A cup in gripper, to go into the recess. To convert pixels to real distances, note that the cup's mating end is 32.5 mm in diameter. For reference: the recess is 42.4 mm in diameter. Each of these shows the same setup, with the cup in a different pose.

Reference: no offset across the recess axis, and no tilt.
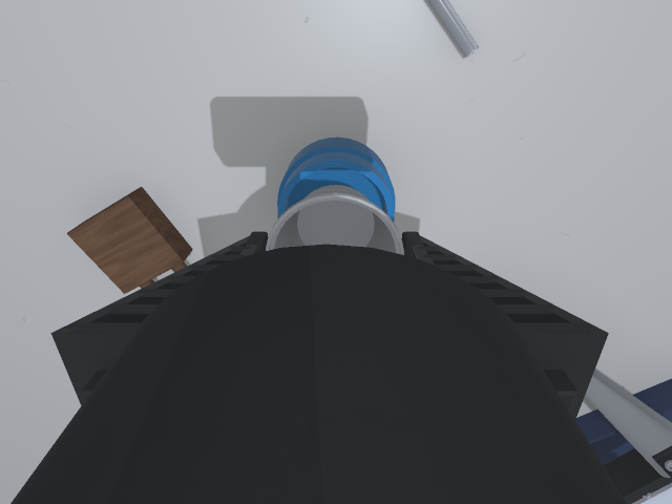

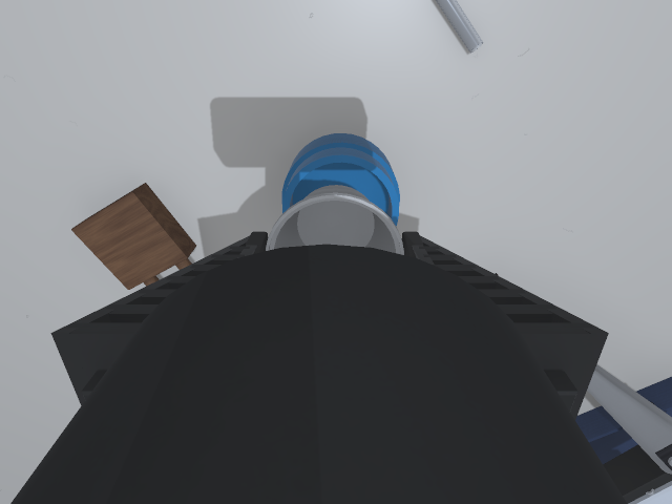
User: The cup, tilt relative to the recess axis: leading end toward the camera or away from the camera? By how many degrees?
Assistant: 0°

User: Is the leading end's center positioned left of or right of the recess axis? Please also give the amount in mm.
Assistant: 2 mm left

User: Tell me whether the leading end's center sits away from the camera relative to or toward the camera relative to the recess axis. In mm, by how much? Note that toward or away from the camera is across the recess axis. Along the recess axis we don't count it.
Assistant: 2 mm away
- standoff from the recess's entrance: 8 mm

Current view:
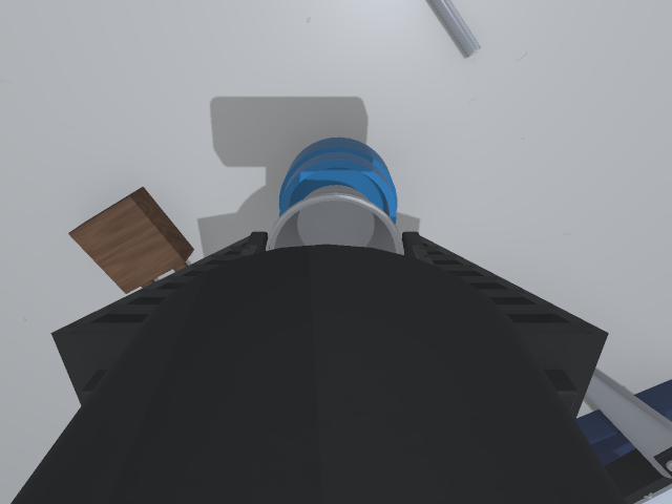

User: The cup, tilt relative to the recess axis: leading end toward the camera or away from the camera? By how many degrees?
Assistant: 0°

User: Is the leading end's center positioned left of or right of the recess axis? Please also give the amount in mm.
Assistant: 1 mm left

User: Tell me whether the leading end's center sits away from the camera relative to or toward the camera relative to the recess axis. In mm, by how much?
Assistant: 0 mm
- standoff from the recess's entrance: 7 mm

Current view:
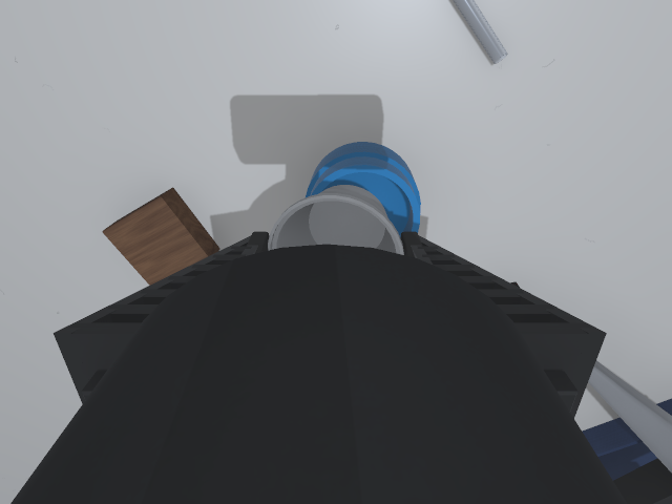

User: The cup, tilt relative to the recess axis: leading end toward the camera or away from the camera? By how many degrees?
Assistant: 0°

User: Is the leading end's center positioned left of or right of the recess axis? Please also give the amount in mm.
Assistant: 6 mm left

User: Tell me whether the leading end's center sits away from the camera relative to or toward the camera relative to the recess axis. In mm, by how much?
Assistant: 3 mm toward
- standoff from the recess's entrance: 9 mm
